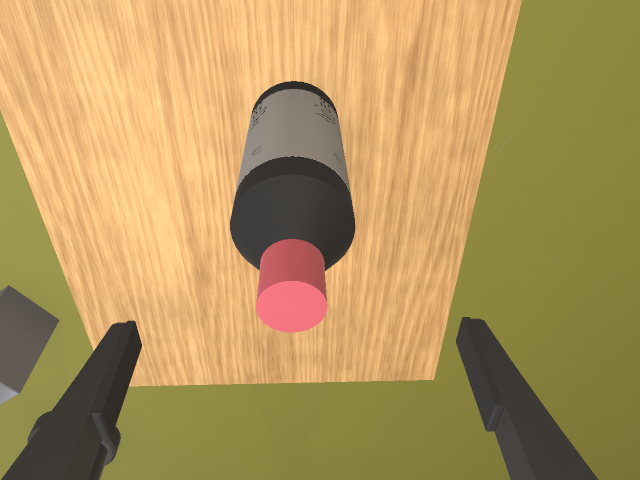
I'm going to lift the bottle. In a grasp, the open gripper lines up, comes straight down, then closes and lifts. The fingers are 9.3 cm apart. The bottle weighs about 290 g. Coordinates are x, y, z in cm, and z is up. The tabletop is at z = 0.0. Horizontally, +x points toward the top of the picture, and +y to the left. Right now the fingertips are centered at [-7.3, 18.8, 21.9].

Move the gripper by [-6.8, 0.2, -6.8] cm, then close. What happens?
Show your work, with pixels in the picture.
Open fingertips: [202, 325] and [394, 323]
Their height above the table: 15.1 cm
Way in: clear.
Between the pads: nothing. They close 1.9 cm to the side of it.
Answer: The fingers miss it, and close on air.

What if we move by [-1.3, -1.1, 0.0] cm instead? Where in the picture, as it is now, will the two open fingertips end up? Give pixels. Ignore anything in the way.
[185, 361] and [486, 356]

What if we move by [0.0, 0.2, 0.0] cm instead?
[133, 332] and [452, 328]

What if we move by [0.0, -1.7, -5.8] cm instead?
[223, 218] and [462, 218]

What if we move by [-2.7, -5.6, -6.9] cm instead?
[324, 255] and [533, 254]

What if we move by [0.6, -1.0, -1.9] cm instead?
[183, 272] and [477, 270]

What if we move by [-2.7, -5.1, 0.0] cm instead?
[316, 385] and [597, 381]

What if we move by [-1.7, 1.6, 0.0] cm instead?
[98, 372] and [398, 367]
